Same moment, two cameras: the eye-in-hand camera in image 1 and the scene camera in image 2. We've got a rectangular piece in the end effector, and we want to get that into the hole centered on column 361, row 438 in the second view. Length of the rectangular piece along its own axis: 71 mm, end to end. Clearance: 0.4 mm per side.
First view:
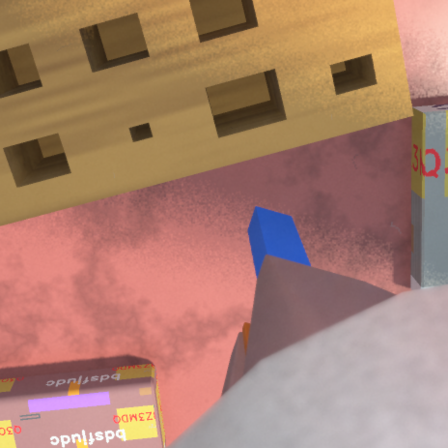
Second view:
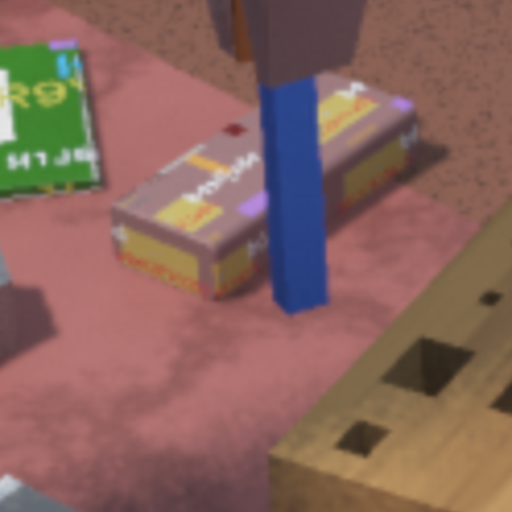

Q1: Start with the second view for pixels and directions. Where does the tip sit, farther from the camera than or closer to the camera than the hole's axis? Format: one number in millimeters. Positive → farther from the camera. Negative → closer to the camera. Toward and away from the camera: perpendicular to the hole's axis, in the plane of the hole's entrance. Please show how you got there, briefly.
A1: The second view: tip at (300, 303), hole at (361, 438)
The first view: tip at (269, 222), hole at (353, 74)
Let g be the gap along the axis, d the offset away from the second view's camera, and s the offset to the right in the second view
s ≈ -9.9 mm
In the second view it looks 25.8 mm out along the axis: 0.82 g + 0.58 d + 0.01 s = 25.8
In the first view it looks 39.2 mm across the axis (down is positive): 0.94 d - 0.35 s = 39.2
Solving: g = 4.7 mm, d = 38.0 mm
Final answer: 38.0
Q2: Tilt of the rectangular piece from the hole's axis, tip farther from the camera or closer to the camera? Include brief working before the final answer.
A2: Tip at (300, 303)
30 mm back along its center line: (292, 167)
If it were straight, that would be at (292, 169)
The difference has a component of 2.2 px farther from the camera
At about 2.76 px/mm, that's 2.2 / 2.76 = 0.8 mm
Its rear end leans asin(0.8 / 30) = 2° that way, so its tip points closer to the camera
Final answer: Closer
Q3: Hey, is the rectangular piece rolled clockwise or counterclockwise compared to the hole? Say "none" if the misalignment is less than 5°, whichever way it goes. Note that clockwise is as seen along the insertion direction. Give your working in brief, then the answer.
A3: Across its tip, its midline runs from (282, 309) to (319, 297)
Matched to the hole, that would run from (290, 314) to (311, 293)
So it's rolled about 31° clockwise
Final answer: Clockwise
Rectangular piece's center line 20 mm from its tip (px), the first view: (277, 251)
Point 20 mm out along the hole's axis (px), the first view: (374, 84)
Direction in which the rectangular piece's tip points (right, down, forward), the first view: [0.00, -0.33, 0.95]
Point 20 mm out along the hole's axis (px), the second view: (356, 346)
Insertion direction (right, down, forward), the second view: [0.08, 0.92, 0.37]
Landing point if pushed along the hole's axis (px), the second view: (302, 324)
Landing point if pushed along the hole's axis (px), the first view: (267, 217)
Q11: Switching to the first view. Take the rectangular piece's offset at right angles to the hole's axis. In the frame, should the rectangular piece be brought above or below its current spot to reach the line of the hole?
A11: Above
